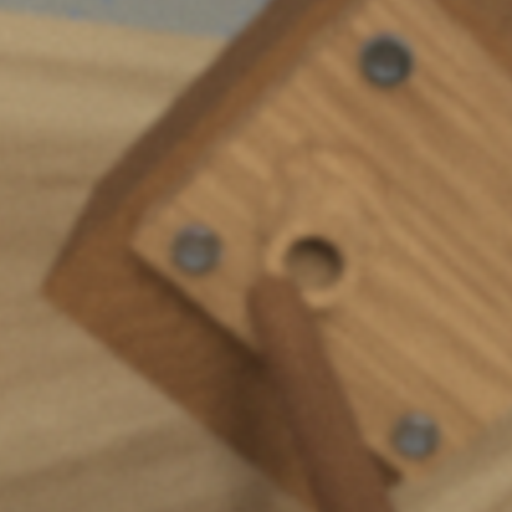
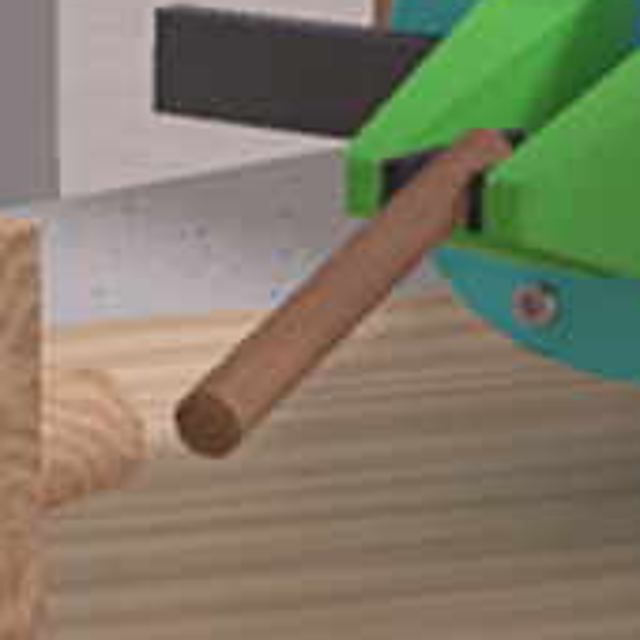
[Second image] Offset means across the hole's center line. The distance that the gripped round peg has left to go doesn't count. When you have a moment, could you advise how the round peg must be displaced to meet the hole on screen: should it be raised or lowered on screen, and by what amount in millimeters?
Raised, 3 mm

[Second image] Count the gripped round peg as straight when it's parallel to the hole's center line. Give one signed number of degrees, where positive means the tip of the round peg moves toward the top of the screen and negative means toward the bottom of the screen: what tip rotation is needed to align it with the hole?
15

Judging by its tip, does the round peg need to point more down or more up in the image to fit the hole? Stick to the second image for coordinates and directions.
up

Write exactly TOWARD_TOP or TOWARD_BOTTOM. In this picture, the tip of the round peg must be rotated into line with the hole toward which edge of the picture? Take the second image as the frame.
TOWARD_TOP

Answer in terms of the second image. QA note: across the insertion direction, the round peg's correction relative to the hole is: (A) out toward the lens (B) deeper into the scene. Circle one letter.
B

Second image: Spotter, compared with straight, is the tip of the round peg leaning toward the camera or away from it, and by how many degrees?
Toward the camera, 9°

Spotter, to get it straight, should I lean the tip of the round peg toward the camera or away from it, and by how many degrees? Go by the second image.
Away from the camera, 9°
